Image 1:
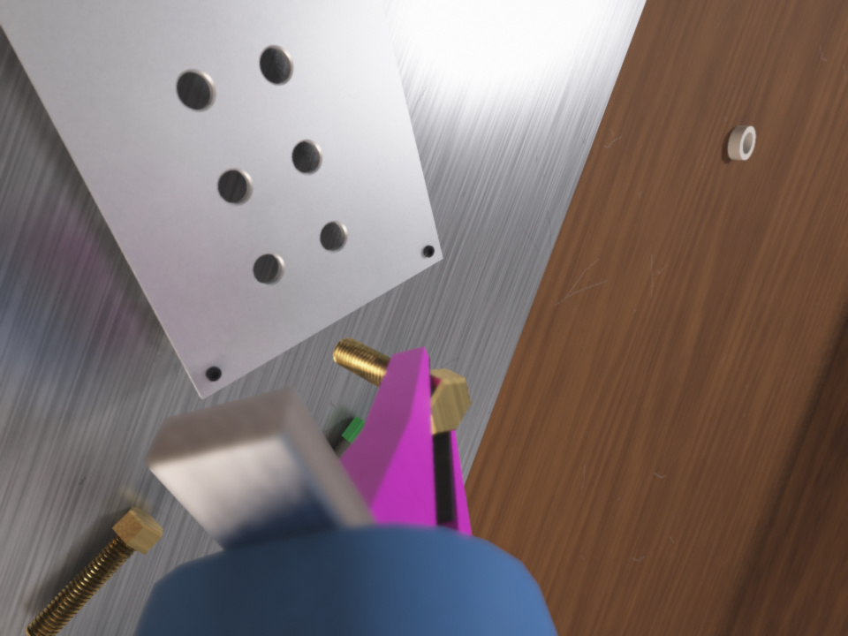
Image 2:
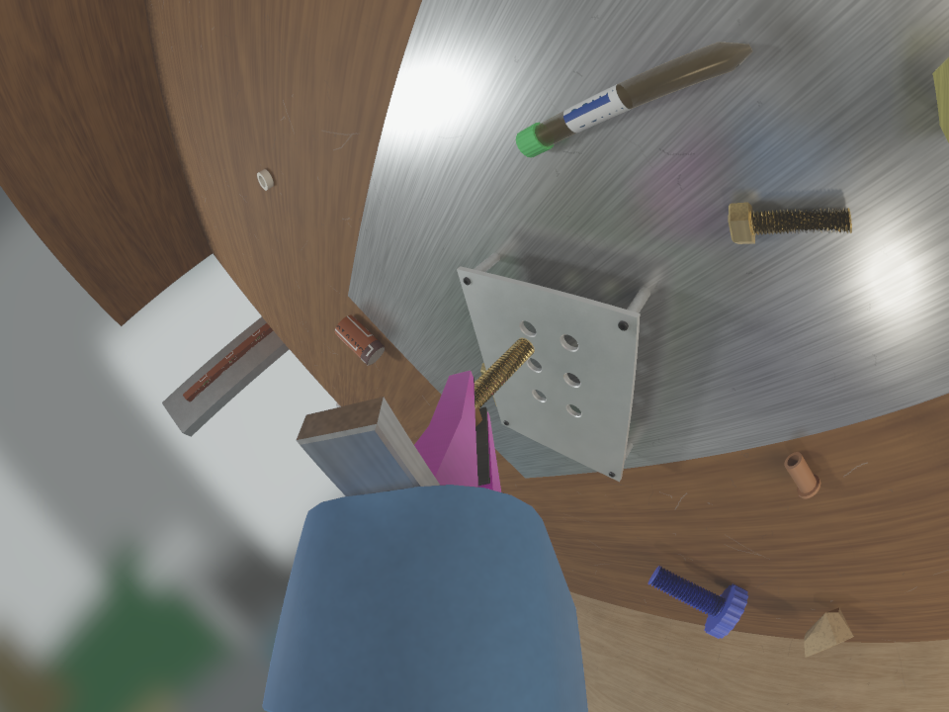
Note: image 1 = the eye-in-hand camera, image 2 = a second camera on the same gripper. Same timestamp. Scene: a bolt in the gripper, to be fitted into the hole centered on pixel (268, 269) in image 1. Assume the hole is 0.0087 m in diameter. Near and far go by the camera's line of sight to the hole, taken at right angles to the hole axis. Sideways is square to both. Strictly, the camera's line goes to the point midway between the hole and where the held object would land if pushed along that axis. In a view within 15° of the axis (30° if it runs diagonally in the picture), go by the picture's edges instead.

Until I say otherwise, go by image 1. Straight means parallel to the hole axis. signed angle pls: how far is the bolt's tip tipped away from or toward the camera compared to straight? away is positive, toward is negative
-2°
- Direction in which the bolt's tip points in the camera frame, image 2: [0.66, -0.60, 0.46]
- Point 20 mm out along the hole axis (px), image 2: (545, 372)
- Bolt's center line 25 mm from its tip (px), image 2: (483, 388)
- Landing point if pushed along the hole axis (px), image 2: (561, 306)
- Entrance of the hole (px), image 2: (569, 343)
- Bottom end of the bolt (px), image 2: (526, 345)
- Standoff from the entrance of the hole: 26.4 mm
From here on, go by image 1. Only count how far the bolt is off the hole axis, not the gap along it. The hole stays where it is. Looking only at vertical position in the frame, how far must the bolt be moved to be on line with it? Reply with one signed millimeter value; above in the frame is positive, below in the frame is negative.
+10.4 mm
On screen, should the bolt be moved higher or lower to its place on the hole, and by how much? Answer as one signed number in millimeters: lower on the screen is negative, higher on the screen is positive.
+10.4 mm
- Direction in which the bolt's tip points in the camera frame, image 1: [-0.66, -0.25, 0.71]
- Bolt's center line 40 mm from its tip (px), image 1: (448, 405)
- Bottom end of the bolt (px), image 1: (345, 351)
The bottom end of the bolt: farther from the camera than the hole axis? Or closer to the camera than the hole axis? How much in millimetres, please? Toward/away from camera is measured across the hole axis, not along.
Farther, 16.9 mm
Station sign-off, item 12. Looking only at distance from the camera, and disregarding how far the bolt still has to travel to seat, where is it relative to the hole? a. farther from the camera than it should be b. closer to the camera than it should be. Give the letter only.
a
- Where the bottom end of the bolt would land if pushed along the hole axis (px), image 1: (298, 325)
